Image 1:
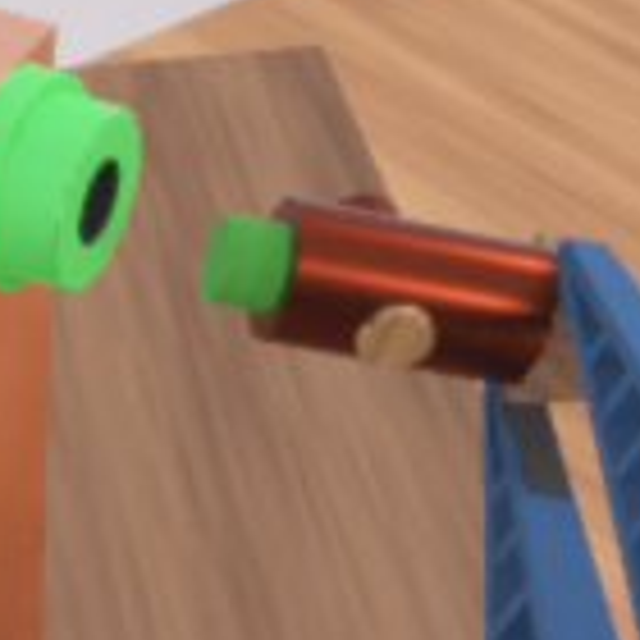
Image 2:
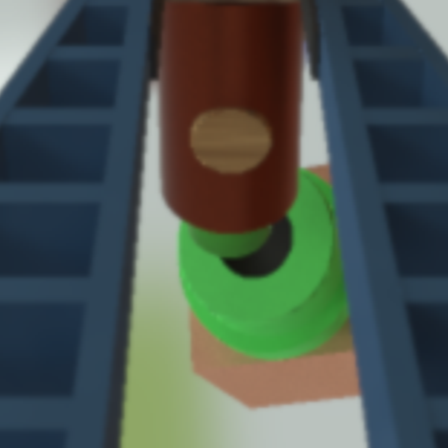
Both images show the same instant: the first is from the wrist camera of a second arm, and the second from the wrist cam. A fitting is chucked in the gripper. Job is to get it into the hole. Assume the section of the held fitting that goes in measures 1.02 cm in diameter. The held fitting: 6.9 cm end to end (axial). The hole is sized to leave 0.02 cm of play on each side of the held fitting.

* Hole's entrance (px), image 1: (99, 202)
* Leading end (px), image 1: (215, 257)
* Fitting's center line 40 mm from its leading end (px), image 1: (545, 320)
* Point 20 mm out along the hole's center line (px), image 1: (257, 250)
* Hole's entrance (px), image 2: (254, 237)
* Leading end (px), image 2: (229, 226)
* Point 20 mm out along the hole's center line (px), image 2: (217, 191)
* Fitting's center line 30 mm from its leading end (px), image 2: (230, 19)
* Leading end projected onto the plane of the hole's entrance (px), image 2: (258, 261)
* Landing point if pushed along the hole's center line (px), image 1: (87, 218)

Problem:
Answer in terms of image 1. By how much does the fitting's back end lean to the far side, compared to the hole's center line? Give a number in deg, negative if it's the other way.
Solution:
+32

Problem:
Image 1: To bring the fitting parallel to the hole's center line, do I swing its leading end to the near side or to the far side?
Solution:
Far side

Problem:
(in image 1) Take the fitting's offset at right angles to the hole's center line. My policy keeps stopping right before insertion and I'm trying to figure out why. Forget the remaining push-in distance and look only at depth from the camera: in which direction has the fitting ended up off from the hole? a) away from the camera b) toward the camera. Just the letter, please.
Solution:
b

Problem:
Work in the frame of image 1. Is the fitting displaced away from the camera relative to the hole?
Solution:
No

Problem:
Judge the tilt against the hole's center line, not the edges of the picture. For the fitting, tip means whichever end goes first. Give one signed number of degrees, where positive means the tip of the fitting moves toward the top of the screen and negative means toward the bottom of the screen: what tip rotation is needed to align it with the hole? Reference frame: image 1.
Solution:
6

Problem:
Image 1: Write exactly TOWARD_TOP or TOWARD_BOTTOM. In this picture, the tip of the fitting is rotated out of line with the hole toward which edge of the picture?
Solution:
TOWARD_BOTTOM

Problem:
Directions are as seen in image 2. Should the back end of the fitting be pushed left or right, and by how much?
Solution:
Left, 13°

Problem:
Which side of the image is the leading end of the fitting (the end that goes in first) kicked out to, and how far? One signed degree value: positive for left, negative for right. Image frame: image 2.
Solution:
13°
